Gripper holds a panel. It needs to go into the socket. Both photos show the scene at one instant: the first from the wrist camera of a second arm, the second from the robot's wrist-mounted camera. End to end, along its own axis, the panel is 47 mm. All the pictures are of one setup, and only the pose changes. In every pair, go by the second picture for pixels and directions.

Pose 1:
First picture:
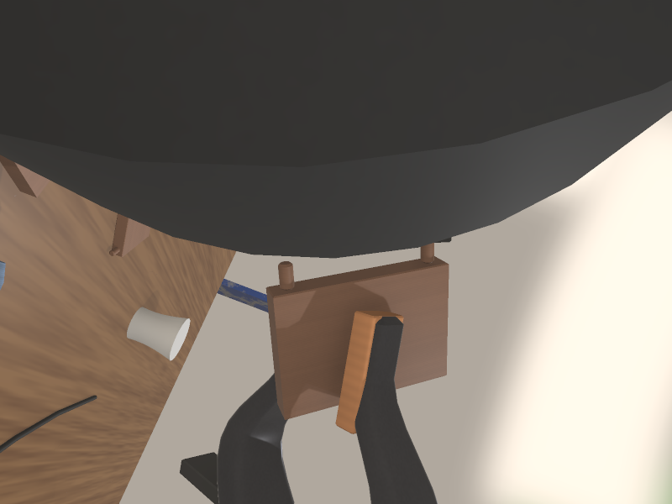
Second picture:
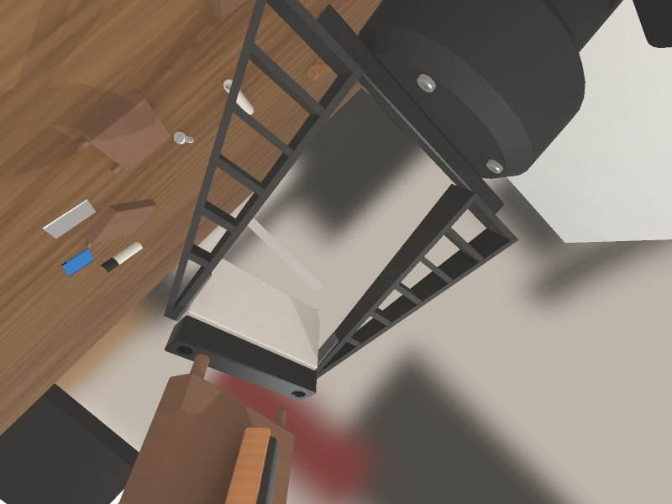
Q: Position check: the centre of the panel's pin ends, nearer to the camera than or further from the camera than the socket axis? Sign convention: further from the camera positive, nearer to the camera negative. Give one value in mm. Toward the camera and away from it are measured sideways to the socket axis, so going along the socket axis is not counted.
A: 2.4
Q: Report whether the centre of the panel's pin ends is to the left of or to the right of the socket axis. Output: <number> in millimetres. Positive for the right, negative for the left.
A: 1.0
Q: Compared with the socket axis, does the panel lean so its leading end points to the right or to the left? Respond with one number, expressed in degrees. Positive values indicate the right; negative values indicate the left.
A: 2
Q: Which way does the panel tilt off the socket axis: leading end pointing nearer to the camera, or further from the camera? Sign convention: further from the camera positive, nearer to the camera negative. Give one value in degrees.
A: -2
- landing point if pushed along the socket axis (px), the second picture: [249, 377]

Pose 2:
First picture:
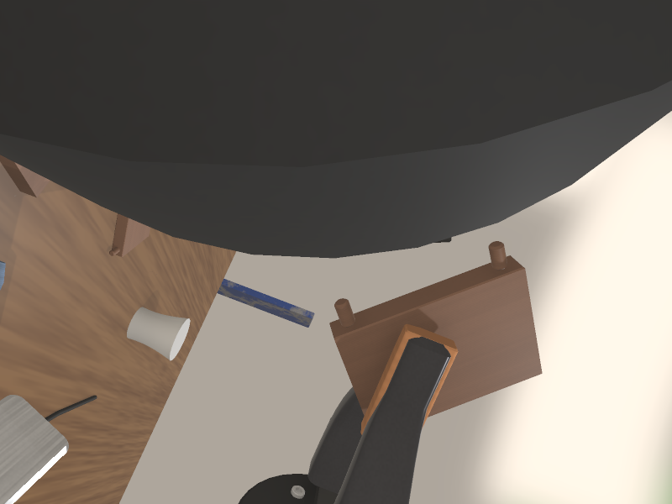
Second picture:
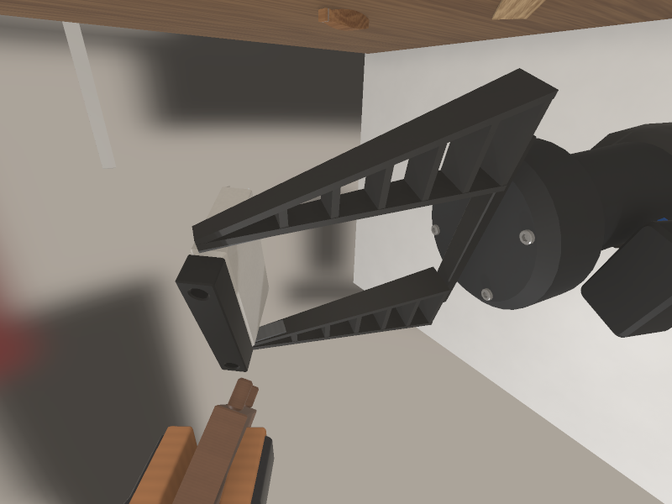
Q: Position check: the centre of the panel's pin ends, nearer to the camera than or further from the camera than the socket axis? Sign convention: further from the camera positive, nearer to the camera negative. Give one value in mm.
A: 14.3
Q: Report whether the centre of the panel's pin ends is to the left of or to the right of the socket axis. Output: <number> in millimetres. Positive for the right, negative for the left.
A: 13.8
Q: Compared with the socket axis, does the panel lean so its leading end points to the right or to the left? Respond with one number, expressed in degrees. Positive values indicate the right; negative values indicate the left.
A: 8
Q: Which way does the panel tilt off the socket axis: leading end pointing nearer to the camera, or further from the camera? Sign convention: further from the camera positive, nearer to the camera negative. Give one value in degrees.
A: -17
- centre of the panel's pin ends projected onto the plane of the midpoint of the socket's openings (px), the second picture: [256, 363]
